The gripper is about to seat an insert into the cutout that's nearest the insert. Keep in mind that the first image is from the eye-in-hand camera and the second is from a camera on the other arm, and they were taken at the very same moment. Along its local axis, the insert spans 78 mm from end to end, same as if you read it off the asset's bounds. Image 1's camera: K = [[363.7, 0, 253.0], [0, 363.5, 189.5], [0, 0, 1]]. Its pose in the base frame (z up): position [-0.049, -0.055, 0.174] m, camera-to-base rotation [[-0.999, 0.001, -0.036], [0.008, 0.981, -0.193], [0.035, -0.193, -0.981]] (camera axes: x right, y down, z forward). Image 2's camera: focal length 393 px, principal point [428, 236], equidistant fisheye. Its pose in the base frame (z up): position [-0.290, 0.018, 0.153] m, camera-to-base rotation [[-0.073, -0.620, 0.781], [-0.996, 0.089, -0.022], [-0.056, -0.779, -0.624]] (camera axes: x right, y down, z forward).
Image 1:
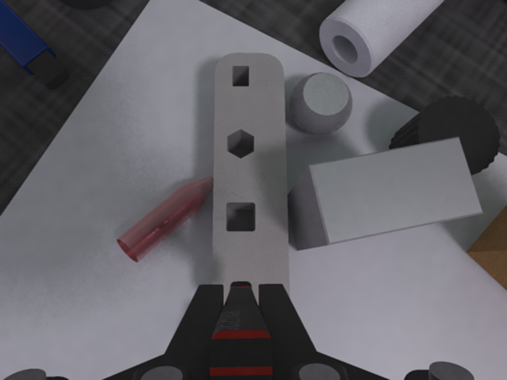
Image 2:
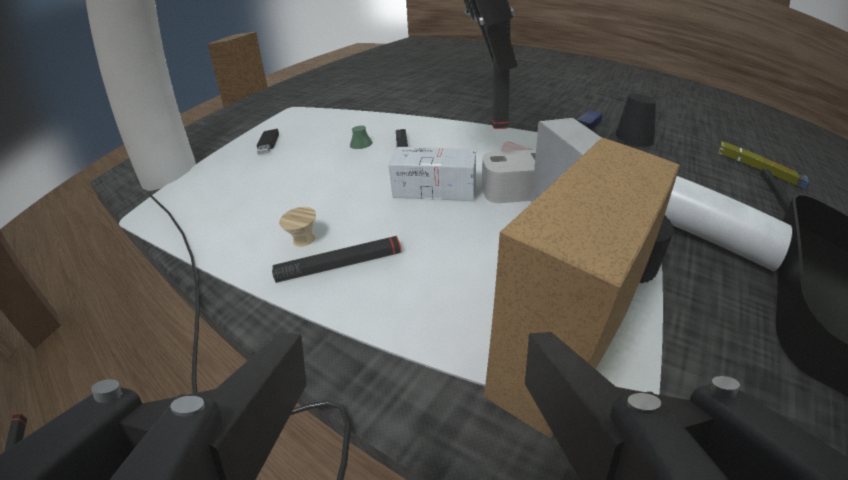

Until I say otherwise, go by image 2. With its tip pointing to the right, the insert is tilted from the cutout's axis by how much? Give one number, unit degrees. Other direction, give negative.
0

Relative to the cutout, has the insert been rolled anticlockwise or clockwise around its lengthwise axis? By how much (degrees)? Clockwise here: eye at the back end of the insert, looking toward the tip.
0 degrees

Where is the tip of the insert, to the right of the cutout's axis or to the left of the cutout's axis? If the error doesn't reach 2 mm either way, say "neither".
neither

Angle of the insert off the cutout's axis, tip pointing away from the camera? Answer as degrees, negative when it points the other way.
0

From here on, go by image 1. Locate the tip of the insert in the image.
[241, 302]

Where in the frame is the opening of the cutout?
[240, 296]

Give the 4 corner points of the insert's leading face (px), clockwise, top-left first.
[229, 286], [252, 286], [252, 317], [229, 318]

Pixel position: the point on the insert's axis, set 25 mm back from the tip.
[241, 312]

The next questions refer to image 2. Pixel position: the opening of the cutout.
[498, 158]

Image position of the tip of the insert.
[500, 126]

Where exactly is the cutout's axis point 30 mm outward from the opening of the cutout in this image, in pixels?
[499, 119]

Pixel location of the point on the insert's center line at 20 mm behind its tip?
[500, 99]

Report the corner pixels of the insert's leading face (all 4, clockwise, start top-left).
[491, 125], [505, 124], [508, 128], [494, 129]

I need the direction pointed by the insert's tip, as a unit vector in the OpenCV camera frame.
[0.06, 0.78, 0.62]

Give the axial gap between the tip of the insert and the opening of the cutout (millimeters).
24.6

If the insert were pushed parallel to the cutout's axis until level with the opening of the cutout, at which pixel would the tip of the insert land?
[498, 158]

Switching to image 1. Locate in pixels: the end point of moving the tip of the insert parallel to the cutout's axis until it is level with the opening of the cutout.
[240, 295]
